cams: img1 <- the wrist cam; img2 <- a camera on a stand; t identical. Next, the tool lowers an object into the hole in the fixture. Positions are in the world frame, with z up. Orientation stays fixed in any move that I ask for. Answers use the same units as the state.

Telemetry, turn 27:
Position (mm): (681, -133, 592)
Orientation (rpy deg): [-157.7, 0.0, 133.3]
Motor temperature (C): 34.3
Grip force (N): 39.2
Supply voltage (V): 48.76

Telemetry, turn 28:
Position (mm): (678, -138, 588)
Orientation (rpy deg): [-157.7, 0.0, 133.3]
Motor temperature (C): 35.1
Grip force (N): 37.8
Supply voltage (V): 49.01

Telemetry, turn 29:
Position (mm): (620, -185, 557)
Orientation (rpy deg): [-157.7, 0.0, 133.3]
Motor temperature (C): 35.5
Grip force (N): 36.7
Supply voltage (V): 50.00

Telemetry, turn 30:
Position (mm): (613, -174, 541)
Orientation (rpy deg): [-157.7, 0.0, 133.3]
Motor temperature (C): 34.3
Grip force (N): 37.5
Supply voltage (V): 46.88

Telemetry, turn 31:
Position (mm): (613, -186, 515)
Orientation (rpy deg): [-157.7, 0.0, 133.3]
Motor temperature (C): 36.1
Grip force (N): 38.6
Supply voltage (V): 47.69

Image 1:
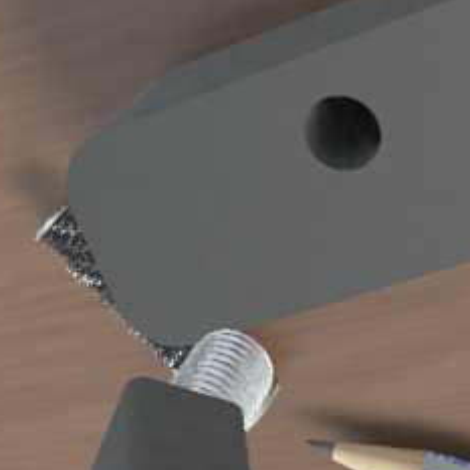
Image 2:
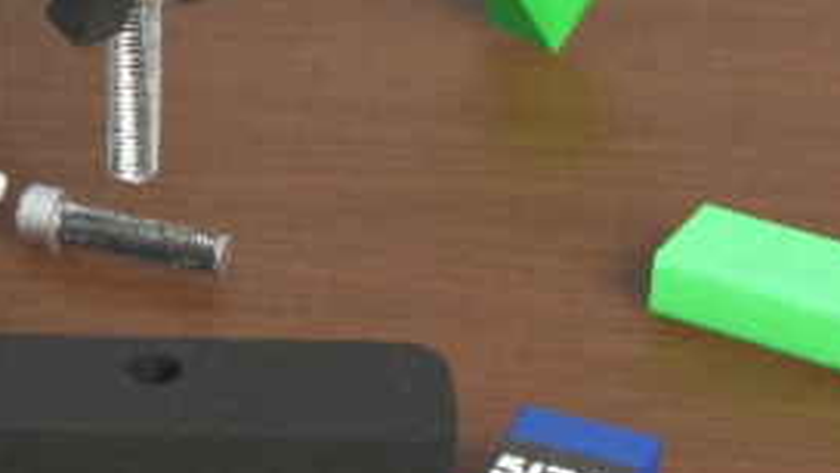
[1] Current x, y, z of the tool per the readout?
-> (613, -186, 515)
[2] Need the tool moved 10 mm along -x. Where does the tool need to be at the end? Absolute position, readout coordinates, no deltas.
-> (603, -186, 515)
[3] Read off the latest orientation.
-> [-157.7, 0.0, 133.3]
